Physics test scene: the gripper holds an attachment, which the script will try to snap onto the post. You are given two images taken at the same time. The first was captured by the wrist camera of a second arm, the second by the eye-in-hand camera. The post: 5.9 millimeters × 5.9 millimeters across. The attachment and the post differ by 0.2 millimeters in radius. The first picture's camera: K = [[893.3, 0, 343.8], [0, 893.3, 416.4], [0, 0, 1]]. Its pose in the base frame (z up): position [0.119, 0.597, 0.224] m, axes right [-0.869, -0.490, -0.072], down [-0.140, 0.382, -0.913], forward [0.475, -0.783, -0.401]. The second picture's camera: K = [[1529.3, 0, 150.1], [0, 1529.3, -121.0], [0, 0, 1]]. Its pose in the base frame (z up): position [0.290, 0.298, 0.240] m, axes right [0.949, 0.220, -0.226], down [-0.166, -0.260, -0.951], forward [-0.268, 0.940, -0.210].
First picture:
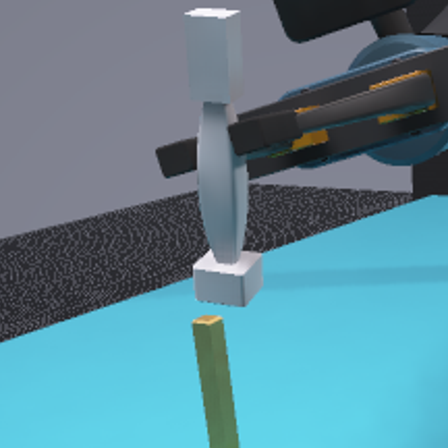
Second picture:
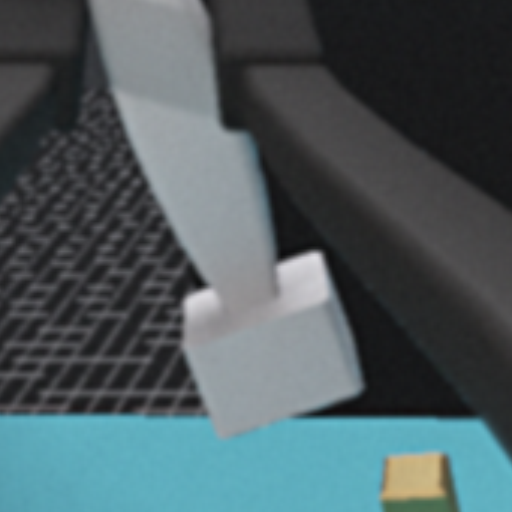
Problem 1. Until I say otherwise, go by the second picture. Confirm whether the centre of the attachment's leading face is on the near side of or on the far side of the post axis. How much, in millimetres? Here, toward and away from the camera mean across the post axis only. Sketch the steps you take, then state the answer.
The second picture: bottom at x=287, y=387, post at x=413, y=470
The first picture: bottom at x=229, y=293, post at x=206, y=317
Let g be the gap along the axis, d the offset away from the second picture's camera, and s the offset to the right in the second picture
s ≈ -9.5 mm
In the second picture it looks 8.9 mm out along the axis: 0.82 g + 0.57 d + 0.02 s = 8.9
In the first picture it looks 5.5 mm out along the axis: 0.96 g - 0.25 d + 0.13 s = 5.5
Solving: g = 8.1 mm, d = 4.3 mm
Answer: 4.3 mm to the far side
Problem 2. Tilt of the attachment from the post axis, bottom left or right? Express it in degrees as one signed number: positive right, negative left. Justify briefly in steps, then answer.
Bottom at x=287, y=387
30 mm back along its center line: x=173, y=84
If it were straight, that would be at x=217, y=86
The difference has a component of 44.6 px left
At about 11.18 px/mm, that's 44.6 / 11.18 = 4.0 mm
Its back end leans asin(4.0 / 30) = 8° that way, so its bottom points right
Answer: 8
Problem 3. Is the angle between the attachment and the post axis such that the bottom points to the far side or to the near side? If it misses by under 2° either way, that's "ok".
near side
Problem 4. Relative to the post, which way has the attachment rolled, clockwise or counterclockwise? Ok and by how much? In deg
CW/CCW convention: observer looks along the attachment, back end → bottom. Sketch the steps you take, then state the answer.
Across its bottom, its midline runs from x=218, y=411 to x=358, y=363
Matched to the post, that would run from x=219, y=404 to x=357, y=370
So it's rolled about 13° counterclockwise
Answer: 13° counterclockwise
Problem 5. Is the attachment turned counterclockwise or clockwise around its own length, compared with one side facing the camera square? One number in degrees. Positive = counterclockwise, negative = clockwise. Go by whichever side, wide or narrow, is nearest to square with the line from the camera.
-6
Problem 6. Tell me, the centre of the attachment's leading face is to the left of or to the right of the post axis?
left
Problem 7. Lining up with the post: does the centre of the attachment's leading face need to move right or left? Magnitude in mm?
9.5 mm right
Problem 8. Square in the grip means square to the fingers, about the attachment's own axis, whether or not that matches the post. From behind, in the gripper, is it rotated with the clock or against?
with
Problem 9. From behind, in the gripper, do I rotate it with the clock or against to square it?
against
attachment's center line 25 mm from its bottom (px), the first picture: x=223, y=198
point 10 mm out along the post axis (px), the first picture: x=201, y=281
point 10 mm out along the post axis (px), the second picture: x=392, y=372
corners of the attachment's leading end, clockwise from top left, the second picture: x=218, y=381, x=351, y=335, x=364, y=394, x=217, y=444
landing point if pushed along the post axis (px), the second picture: x=305, y=464
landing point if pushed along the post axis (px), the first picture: x=233, y=323
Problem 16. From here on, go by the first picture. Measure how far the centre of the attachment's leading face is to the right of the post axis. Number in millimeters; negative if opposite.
6.7
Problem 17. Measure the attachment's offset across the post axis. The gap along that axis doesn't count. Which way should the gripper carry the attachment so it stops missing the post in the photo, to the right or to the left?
It should carry it to the left.
